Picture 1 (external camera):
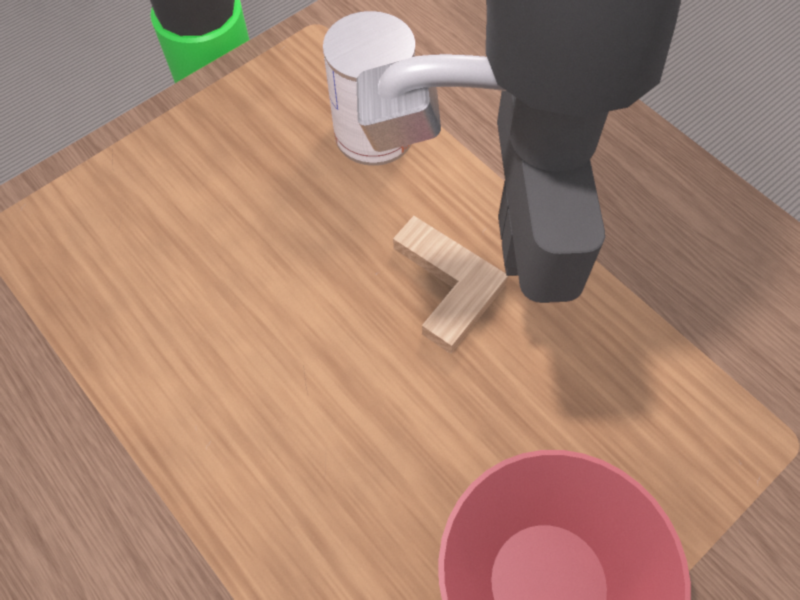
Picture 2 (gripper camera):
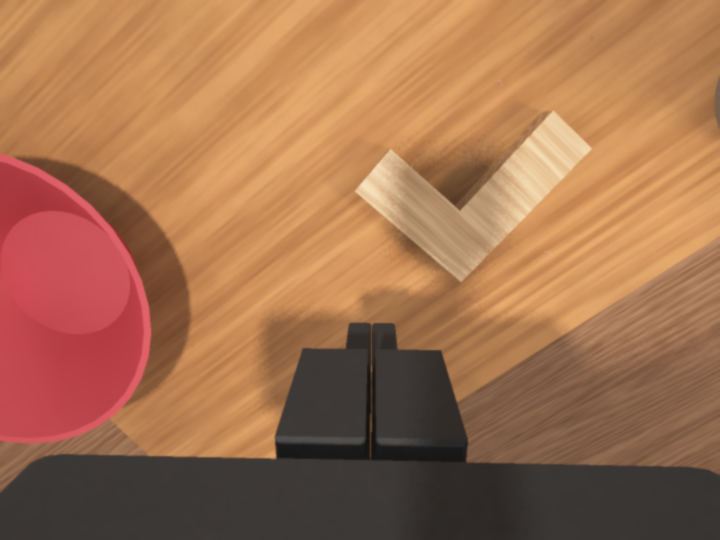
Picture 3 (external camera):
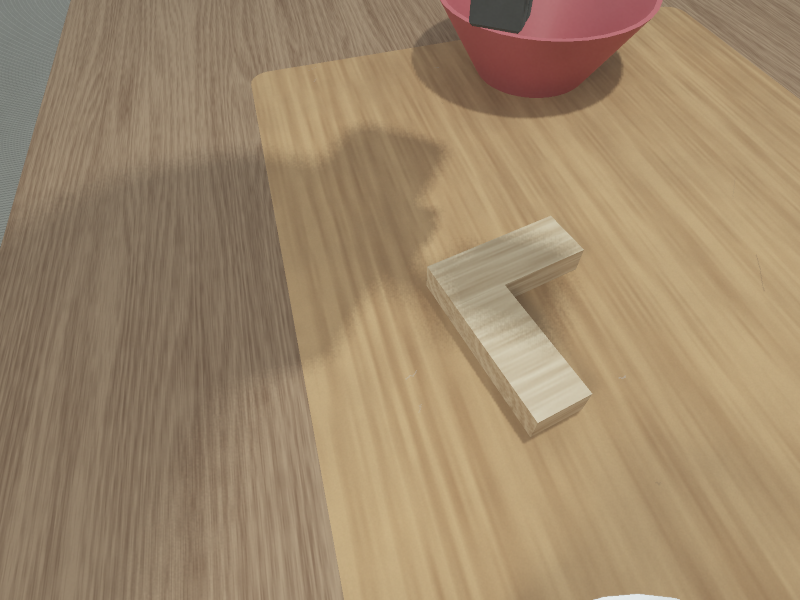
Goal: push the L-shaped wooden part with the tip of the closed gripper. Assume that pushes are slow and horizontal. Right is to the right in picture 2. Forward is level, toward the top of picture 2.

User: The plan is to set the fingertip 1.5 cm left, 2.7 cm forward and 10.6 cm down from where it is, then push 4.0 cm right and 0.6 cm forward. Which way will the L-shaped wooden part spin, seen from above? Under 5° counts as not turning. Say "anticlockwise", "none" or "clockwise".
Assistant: clockwise
